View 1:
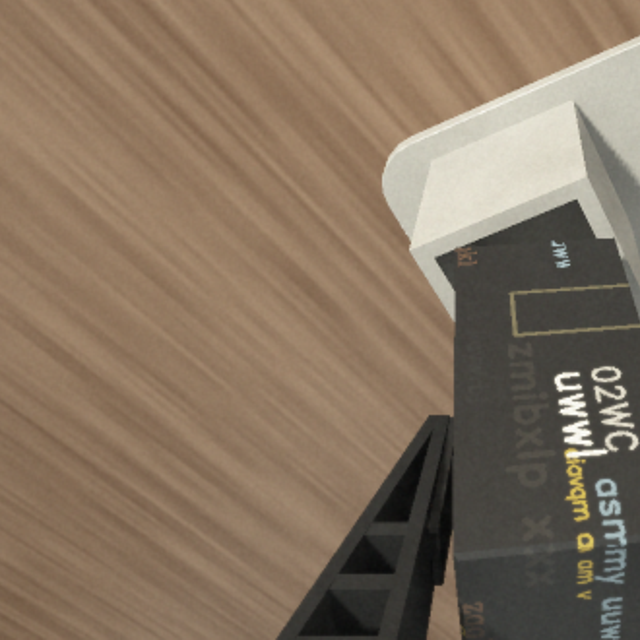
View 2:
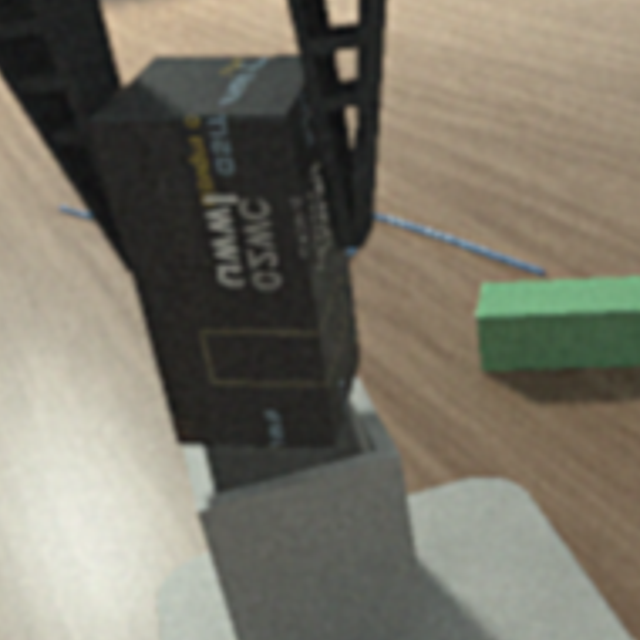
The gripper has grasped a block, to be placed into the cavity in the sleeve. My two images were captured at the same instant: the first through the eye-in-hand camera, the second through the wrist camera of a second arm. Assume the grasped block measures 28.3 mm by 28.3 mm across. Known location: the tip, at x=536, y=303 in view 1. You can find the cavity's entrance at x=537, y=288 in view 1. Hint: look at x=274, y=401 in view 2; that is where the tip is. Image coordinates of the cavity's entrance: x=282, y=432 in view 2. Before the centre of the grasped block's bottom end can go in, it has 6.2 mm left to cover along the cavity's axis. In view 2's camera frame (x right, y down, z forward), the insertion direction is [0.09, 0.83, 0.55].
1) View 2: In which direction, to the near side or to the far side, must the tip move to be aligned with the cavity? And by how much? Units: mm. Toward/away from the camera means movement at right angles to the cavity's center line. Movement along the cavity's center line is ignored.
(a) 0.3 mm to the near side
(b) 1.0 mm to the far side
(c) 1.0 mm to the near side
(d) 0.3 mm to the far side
c
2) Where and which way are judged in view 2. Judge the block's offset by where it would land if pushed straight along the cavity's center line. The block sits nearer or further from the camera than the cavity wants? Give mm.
Further, 1.0 mm.
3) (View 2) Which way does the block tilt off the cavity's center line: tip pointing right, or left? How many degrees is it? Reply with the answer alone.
2° left
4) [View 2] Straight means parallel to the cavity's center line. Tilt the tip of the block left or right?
Right
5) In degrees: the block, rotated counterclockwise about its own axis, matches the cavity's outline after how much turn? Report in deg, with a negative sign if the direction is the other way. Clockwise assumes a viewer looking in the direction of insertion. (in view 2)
24
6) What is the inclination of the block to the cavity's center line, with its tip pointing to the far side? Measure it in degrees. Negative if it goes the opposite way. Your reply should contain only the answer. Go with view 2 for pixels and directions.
5
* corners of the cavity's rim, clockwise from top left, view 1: x=434, y=257, x=577, y=198, x=635, y=316, x=502, y=368
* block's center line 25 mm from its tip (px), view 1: x=549, y=404
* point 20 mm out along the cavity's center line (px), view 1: x=540, y=355
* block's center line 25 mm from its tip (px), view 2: x=252, y=282
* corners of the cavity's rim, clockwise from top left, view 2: x=195, y=414, x=339, y=378, x=377, y=450, x=214, y=495
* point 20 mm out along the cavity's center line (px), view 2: x=260, y=337
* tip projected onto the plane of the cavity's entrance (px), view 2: x=281, y=429
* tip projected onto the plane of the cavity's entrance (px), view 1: x=535, y=284
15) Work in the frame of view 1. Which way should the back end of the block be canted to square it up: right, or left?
It should be canted left.
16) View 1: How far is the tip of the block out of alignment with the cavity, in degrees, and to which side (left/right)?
4 degrees, left
